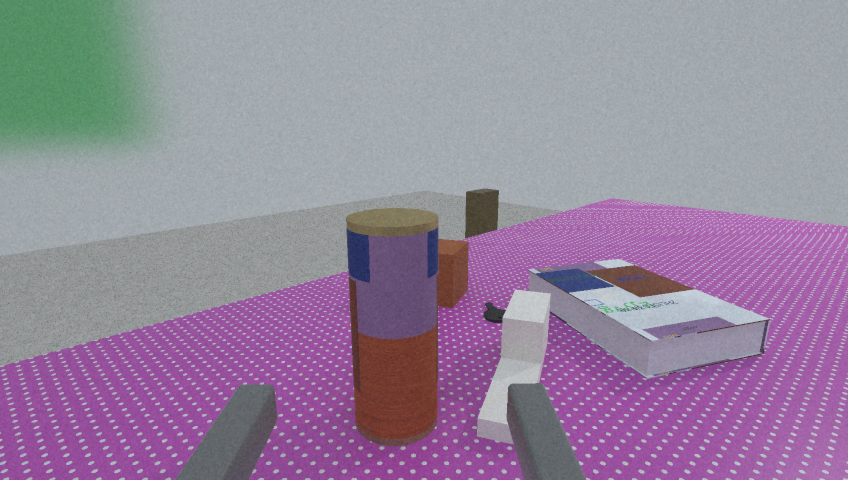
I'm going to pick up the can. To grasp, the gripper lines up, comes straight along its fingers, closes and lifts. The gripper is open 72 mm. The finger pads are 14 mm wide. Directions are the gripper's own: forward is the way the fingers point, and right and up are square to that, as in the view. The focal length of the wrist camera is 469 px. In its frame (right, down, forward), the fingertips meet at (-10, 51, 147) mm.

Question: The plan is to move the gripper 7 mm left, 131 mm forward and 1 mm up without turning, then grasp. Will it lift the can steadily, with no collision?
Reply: Yes

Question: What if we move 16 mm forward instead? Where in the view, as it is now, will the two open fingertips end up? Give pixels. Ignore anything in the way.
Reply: (291, 374) and (498, 373)

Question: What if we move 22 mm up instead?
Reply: (271, 338) and (509, 337)

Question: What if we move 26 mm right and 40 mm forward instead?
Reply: (374, 341) and (555, 341)

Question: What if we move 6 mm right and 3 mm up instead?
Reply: (296, 392) and (527, 391)
